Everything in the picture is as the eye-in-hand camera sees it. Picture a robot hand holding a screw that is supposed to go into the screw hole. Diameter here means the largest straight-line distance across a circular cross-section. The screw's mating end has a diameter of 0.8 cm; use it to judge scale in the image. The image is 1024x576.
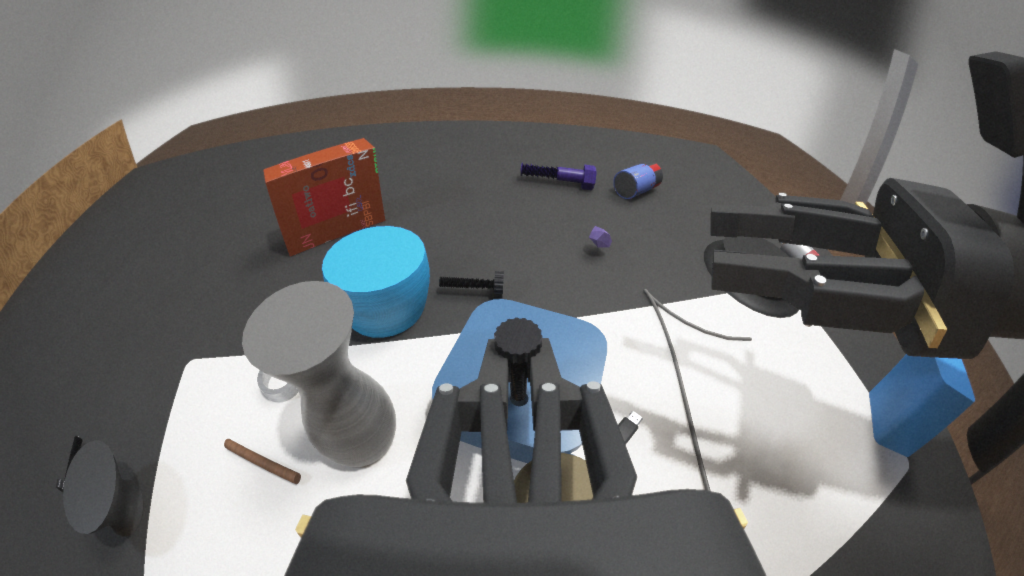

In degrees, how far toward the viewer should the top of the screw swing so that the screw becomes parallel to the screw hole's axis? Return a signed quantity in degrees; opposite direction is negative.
-1
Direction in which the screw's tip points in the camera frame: [0.02, 0.73, 0.68]
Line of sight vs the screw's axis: 31°
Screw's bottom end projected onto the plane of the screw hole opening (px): [518, 396]
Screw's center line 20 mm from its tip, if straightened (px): [521, 371]
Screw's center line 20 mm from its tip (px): [518, 371]
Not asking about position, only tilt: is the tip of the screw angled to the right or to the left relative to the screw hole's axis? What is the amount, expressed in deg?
4° right
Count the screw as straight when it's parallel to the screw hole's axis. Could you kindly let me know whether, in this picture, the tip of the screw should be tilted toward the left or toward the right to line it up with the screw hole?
The tip should be tilted toward the left.
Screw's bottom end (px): [518, 394]
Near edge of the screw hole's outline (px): [518, 406]
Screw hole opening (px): [519, 398]
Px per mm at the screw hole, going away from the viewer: 1.7
